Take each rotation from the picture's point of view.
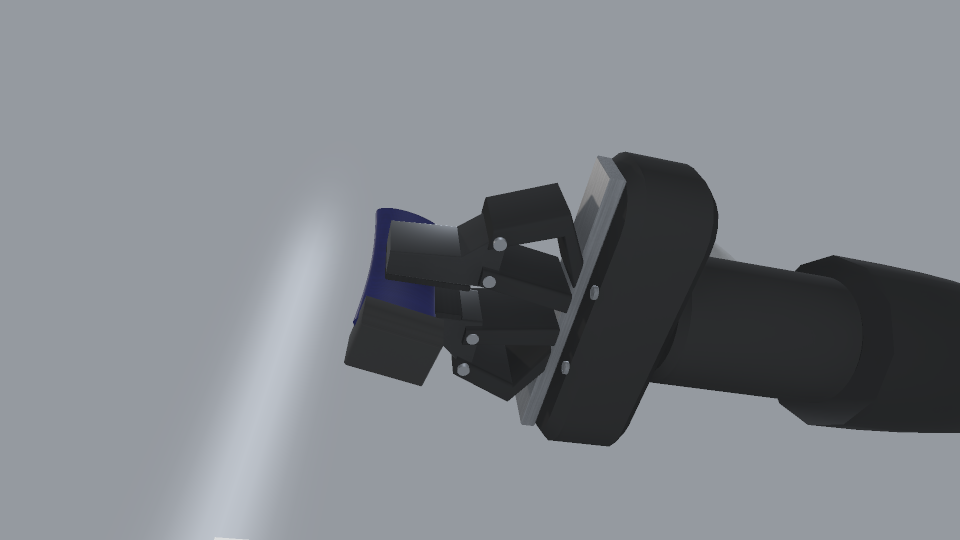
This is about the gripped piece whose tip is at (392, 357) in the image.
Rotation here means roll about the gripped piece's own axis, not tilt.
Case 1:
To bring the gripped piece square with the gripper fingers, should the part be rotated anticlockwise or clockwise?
Anticlockwise
